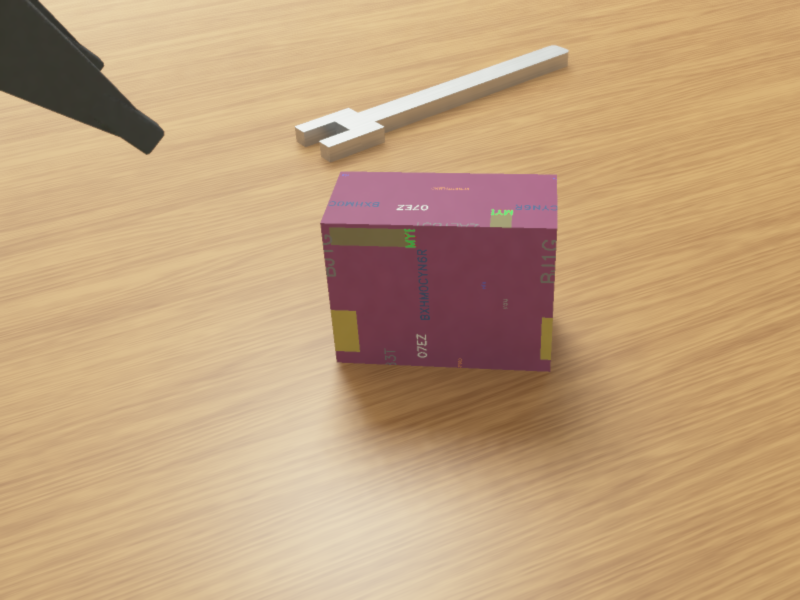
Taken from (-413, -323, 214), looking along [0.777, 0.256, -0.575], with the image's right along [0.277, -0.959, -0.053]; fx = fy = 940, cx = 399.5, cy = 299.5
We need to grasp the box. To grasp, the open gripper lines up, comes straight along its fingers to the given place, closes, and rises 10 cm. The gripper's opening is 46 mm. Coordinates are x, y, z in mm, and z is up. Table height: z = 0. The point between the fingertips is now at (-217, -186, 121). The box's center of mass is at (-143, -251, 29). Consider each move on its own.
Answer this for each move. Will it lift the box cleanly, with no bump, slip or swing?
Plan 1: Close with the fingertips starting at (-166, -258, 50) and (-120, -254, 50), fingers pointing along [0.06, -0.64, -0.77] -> Yes
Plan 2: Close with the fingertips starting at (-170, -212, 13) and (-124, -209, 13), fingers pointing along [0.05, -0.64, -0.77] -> No
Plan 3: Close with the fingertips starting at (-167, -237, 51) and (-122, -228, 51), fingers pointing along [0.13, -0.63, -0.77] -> Yes
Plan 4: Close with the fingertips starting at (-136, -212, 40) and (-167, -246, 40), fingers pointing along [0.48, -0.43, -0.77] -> No
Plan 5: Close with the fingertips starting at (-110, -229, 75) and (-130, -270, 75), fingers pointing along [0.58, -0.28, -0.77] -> No
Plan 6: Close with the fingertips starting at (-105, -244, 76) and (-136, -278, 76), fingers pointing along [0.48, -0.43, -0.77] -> No
